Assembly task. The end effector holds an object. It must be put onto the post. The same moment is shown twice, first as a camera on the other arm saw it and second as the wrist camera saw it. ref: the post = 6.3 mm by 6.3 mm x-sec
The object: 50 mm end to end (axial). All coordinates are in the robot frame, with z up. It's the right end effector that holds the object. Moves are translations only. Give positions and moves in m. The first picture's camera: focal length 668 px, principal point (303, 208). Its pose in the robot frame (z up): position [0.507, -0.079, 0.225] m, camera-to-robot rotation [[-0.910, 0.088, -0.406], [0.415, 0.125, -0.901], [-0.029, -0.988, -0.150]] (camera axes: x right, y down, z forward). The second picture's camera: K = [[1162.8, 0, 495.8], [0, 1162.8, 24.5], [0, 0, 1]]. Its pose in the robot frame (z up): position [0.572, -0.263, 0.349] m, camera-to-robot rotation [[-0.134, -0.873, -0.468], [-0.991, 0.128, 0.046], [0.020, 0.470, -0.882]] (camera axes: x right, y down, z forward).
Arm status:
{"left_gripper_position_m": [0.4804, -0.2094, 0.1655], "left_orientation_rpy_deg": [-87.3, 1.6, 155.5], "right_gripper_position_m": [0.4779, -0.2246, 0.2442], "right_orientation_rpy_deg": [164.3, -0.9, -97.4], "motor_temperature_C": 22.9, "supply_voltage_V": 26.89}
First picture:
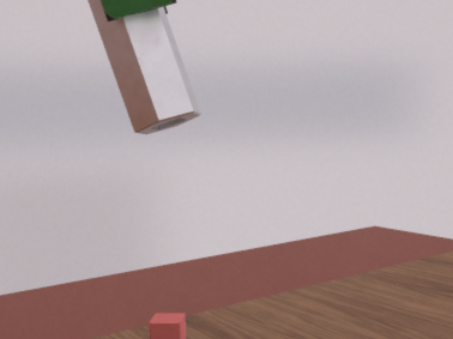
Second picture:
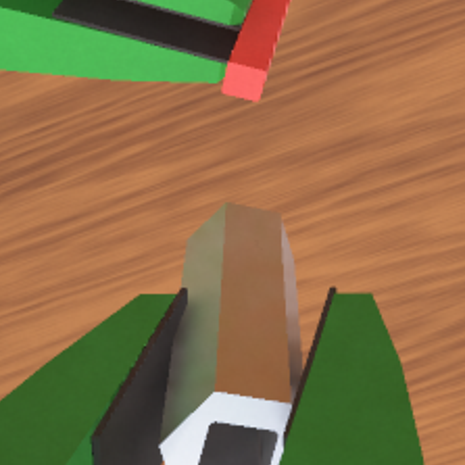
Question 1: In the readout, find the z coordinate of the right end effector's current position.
0.2442 m
